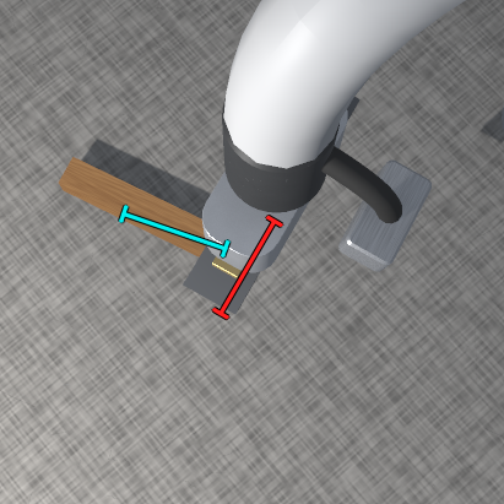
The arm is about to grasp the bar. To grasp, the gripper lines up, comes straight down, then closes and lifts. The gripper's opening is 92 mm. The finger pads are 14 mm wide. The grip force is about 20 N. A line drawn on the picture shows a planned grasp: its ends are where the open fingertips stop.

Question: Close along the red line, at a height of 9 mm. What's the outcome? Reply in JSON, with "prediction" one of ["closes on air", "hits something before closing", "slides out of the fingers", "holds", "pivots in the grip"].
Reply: {"prediction": "closes on air"}
